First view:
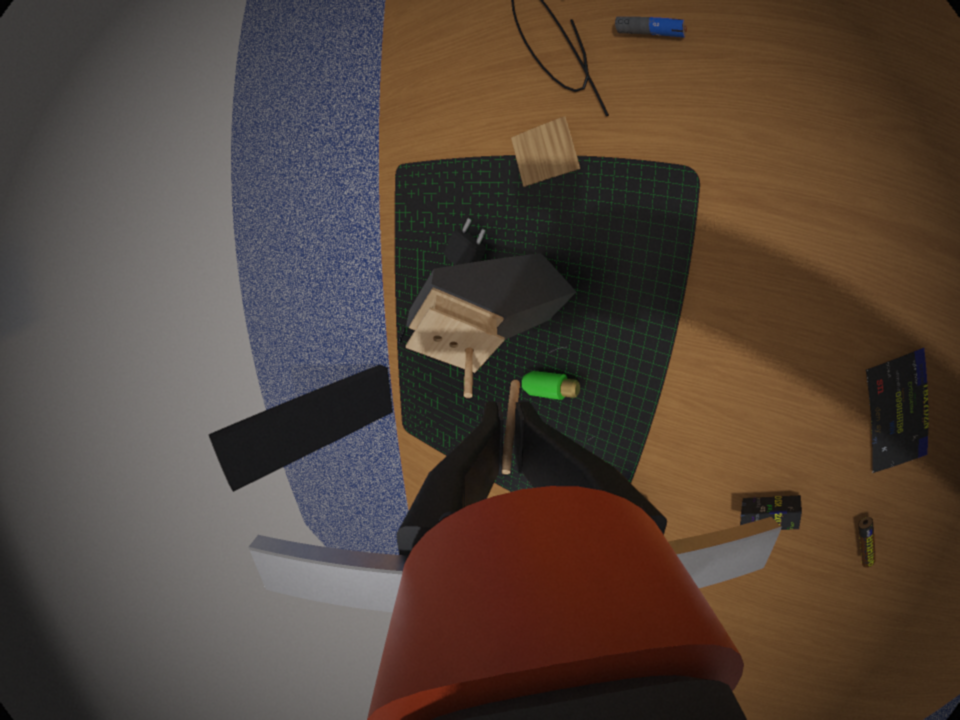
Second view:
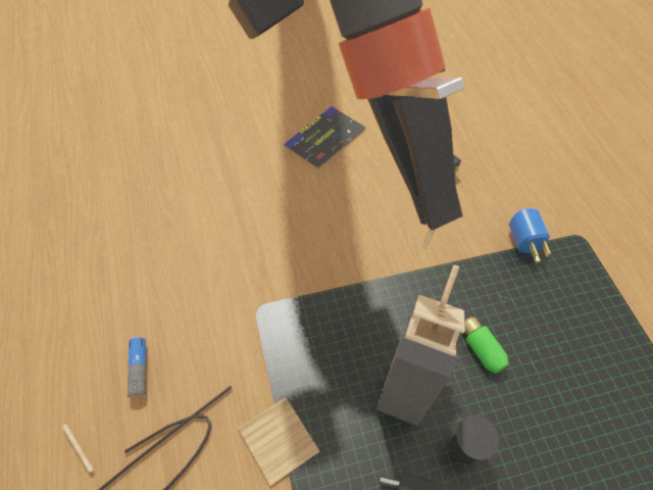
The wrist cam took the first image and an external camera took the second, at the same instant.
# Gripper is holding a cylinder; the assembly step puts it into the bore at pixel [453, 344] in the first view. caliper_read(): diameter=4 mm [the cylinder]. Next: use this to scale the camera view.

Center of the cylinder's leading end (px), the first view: (515, 380)
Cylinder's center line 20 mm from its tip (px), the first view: (511, 416)
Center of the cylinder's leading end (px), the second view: (423, 248)
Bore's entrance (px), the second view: (441, 311)
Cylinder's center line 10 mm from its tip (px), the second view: (429, 236)
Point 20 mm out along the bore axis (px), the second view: (451, 283)
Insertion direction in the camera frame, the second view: [-0.28, 0.93, 0.22]
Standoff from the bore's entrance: 3.26 cm
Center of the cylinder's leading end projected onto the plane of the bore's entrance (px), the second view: (409, 291)
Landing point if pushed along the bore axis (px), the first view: (511, 331)
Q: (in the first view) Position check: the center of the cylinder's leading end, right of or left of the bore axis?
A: Right
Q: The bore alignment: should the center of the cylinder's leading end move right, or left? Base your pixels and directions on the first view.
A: Left
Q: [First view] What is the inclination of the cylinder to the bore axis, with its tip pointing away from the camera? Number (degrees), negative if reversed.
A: -1
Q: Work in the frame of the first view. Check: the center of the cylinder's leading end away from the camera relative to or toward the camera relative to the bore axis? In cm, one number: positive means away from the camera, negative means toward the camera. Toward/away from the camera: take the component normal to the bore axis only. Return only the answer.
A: -0.98
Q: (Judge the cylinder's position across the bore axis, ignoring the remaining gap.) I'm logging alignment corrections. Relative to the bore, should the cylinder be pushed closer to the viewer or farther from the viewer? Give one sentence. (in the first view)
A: It should be pushed farther from the viewer.
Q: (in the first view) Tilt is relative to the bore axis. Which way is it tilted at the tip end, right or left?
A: right
